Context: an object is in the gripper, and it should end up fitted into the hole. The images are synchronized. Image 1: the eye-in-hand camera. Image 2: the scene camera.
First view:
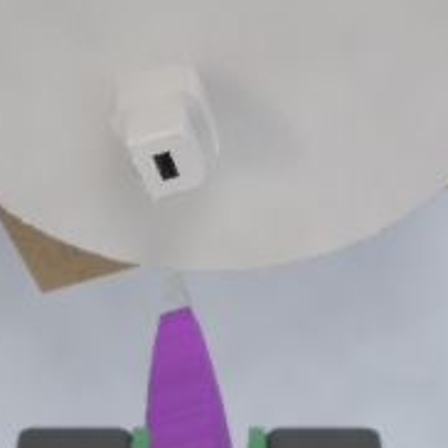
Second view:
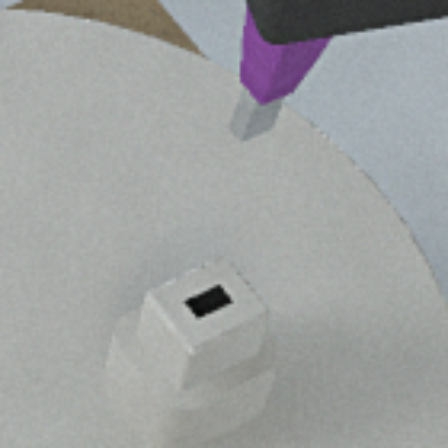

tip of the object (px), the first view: (177, 283)
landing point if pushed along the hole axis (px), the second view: (205, 290)
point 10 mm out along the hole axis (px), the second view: (227, 235)
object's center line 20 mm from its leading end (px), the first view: (189, 437)
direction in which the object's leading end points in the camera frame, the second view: [-0.21, 0.72, 0.66]
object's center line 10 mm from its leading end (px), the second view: (281, 48)
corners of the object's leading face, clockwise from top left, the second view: (227, 128), (259, 115), (272, 130), (240, 143)
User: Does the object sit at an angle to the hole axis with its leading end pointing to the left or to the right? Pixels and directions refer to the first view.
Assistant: left
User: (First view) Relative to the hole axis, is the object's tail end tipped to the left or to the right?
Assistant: right
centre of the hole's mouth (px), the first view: (166, 166)
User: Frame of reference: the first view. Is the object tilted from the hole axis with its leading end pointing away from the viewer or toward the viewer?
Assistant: toward
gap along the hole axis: 23.3 mm
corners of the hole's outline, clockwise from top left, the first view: (151, 155), (169, 150), (180, 176), (162, 181)
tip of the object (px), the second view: (250, 129)
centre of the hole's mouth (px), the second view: (208, 301)
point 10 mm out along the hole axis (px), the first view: (165, 211)
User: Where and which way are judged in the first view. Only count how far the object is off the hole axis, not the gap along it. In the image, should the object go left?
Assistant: Yes
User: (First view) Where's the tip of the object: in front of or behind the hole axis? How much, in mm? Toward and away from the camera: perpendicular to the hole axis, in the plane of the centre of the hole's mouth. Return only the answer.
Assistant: behind, 0.1 mm
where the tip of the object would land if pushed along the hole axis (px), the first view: (176, 166)
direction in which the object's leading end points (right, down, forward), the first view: [-0.07, -0.83, 0.55]
